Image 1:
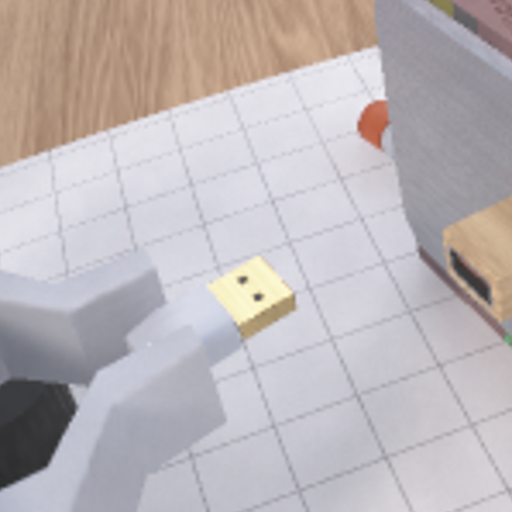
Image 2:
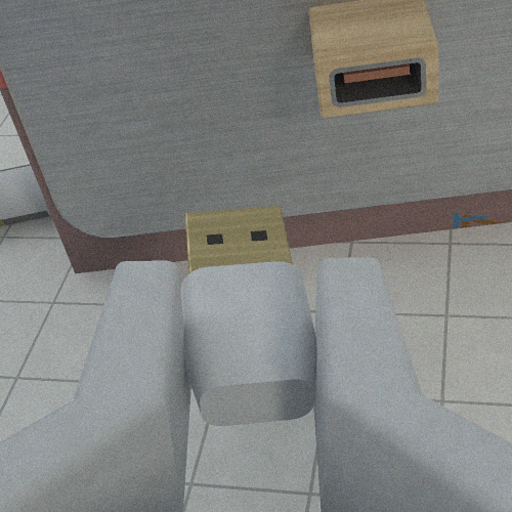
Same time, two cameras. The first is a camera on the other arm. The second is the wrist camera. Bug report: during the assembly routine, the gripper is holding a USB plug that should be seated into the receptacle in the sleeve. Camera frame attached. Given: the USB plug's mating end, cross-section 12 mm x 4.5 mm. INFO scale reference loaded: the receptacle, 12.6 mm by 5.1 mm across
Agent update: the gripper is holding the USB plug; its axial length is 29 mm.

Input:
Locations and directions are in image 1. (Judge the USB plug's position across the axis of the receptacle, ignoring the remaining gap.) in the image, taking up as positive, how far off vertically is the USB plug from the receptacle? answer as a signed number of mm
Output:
+14.4 mm
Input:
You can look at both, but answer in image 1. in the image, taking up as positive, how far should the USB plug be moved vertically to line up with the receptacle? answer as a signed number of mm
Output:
-14.4 mm
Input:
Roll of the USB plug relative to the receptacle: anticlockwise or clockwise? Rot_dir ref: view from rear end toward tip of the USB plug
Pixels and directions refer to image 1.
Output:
clockwise
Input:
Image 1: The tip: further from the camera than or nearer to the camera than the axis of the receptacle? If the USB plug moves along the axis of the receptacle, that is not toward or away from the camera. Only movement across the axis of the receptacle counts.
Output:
further
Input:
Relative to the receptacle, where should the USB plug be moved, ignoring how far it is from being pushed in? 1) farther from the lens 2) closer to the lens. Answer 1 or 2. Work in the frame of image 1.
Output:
2
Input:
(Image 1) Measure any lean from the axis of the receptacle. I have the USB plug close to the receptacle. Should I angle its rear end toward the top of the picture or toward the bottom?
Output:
Top
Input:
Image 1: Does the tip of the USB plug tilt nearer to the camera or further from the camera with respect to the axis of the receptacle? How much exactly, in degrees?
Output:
4.0 degrees further
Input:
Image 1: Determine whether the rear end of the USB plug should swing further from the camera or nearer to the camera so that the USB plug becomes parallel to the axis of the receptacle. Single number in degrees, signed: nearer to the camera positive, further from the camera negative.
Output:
-4.0
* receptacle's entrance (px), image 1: (470, 276)
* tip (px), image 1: (278, 281)
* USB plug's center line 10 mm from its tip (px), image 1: (232, 309)
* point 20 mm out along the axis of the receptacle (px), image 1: (372, 326)
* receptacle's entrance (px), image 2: (377, 82)
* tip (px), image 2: (233, 221)
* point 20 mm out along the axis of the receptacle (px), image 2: (394, 164)
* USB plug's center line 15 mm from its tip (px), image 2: (244, 305)
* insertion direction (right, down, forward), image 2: [-0.01, -0.69, 0.72]
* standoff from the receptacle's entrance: 28.1 mm
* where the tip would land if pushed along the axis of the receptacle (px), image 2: (236, 100)
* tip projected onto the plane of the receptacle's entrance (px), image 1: (410, 217)
